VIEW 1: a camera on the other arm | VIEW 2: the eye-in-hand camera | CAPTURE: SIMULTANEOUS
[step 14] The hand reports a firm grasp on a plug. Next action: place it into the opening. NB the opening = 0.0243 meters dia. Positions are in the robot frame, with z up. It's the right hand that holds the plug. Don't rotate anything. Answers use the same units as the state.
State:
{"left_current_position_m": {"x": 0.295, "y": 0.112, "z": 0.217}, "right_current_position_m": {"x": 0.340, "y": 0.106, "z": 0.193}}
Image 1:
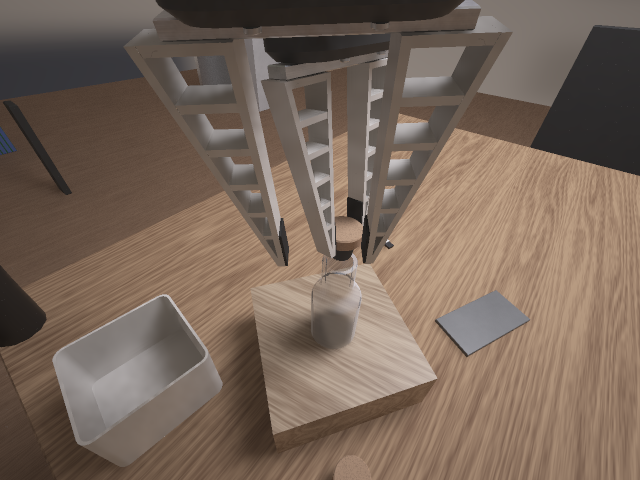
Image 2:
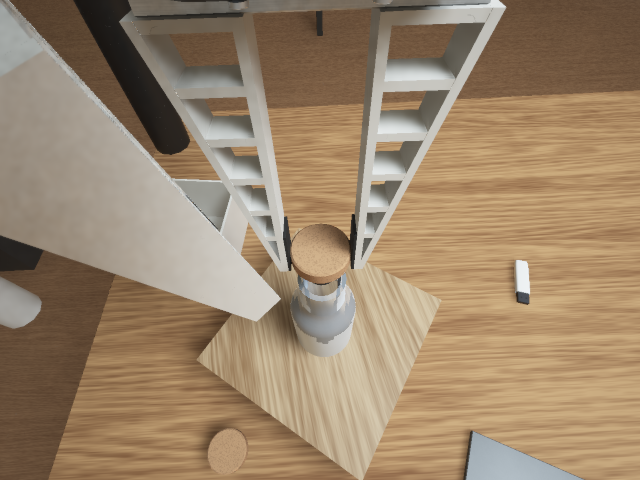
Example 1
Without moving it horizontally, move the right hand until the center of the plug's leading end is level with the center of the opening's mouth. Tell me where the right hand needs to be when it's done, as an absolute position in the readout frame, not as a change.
{"x": 0.340, "y": 0.106, "z": 0.183}

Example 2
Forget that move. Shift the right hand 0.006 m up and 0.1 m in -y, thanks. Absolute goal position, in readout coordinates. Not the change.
{"x": 0.340, "y": 0.006, "z": 0.199}
